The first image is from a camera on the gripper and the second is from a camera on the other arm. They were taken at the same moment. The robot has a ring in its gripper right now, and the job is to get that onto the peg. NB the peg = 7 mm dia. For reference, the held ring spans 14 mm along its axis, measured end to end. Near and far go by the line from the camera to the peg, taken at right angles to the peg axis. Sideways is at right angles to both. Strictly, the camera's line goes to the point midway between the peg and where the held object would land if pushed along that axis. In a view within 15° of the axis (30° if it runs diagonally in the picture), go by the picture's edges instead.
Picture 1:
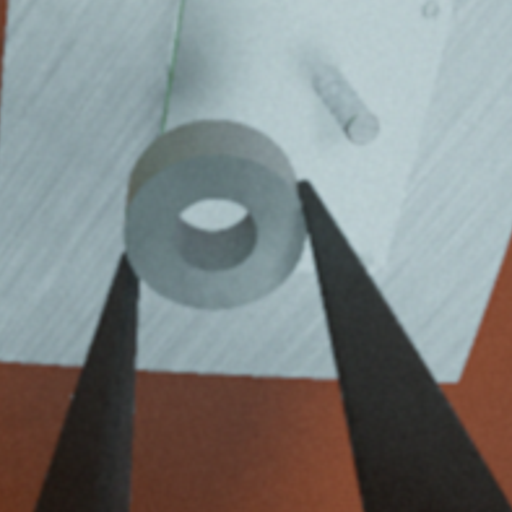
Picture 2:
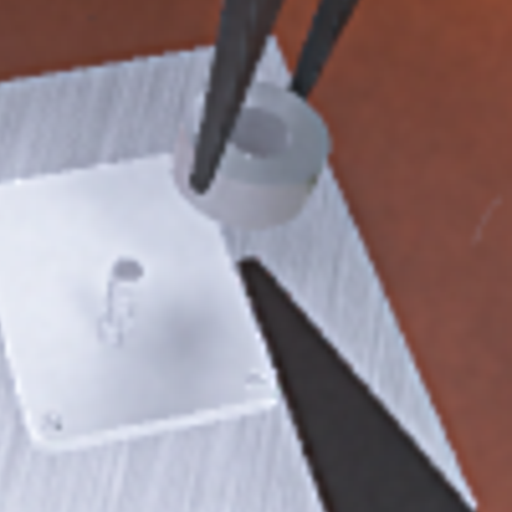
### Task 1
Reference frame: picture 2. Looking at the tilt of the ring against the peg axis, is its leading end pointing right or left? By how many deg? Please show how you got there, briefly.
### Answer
Leading end at (240, 176)
10 mm back along its center line: (252, 144)
If it were straight, that would be at (249, 148)
The difference has a component of 2.3 px right
At about 4.65 px/mm, that's 2.3 / 4.65 = 0.5 mm
Its tail end leans asin(0.5 / 10) = 3° that way, so its leading end points left
Final answer: Left, 3 degrees
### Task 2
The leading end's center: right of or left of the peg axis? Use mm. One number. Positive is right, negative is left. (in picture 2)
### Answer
18.9
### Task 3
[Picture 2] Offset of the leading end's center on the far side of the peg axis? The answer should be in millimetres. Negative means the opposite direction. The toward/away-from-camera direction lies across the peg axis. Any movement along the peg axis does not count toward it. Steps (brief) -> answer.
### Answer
Picture 2: leading end at (240, 176), peg at (127, 269)
Picture 1: leading end at (212, 196), peg at (363, 129)
Let g be the gap along the axis, d the offset away from picture 2's camera, and s the offset to the right in picture 2
s ≈ 18.9 mm
In picture 2 it looks 25.3 mm out along the axis: 0.56 g + 0.83 d - 0.04 s = 25.3
In picture 1 it looks -29.5 mm across the axis (right is positive): -0.97 d - 0.24 s = -29.5
Solving: g = 8.4 mm, d = 25.7 mm
Final answer: 25.7
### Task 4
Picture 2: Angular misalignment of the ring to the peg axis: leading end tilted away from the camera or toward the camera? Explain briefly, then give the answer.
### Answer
If it were straight, the ring would be seen about 39° from end-on
It's seen about 45° from end-on
Its tail end leans 45 - 39 = 6° away from the camera, so its leading end points toward the camera
Final answer: Toward
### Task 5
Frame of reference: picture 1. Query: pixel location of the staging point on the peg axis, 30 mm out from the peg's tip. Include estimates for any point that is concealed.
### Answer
(413, 198)
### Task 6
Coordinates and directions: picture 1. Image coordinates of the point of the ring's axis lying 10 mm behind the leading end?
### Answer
(214, 224)
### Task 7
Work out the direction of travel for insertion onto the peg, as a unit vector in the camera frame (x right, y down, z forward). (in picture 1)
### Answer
[-0.11, -0.50, 0.86]
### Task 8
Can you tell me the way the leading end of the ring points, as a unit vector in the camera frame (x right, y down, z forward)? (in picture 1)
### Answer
[0.00, -0.55, 0.83]
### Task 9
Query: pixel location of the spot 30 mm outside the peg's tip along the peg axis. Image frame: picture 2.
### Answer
(145, 187)
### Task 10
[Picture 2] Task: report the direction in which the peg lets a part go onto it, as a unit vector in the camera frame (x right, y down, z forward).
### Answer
[-0.01, 0.46, 0.89]
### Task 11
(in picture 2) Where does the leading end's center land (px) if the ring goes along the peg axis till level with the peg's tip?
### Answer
(233, 199)
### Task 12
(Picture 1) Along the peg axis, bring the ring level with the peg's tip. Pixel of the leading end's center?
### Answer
(206, 175)
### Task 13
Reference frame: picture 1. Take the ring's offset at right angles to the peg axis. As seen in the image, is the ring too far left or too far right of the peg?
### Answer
Too far left
